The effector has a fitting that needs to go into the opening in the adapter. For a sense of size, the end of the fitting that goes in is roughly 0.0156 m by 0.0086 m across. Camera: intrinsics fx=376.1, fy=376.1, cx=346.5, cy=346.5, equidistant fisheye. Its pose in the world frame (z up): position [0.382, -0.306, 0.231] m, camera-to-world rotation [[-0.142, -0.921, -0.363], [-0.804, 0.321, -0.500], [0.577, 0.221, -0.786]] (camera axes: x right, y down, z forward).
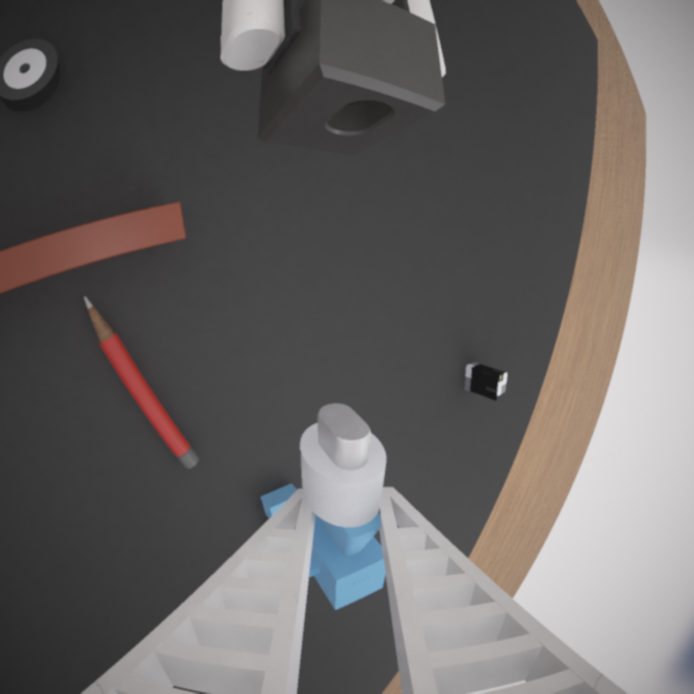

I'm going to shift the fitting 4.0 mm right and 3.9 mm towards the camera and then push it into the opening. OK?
No. Tilt the fitting's back end 3 deg right and 17 deg towards the camera, pivoting on its tip. Then make that move, and guide it straight in.

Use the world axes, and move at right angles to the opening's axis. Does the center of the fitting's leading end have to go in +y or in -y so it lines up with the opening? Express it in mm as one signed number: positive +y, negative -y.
-1.1

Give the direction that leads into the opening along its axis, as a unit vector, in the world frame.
[0.96, -0.24, -0.12]

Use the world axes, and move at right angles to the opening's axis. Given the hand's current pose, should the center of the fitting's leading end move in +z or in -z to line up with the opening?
+z

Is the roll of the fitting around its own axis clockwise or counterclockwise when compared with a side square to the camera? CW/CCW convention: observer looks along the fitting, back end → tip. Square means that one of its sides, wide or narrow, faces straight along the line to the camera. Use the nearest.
Clockwise

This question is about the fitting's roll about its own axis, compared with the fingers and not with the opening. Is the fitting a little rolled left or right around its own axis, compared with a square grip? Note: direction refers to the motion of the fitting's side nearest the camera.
Right

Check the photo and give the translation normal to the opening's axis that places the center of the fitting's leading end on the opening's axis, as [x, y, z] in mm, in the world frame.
[0.4, -1.1, 5.5]

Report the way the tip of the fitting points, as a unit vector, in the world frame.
[0.98, -0.11, 0.15]

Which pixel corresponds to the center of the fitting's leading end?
(343, 420)

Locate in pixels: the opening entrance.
(358, 119)

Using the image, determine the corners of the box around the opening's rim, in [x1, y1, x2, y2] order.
[327, 101, 391, 134]

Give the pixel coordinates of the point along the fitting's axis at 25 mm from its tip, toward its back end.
(340, 495)

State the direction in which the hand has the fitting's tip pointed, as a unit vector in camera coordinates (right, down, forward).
[0.03, -0.91, -0.42]

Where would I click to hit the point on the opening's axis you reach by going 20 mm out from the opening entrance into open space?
(360, 204)

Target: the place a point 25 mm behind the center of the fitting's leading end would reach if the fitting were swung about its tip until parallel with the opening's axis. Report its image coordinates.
(344, 513)
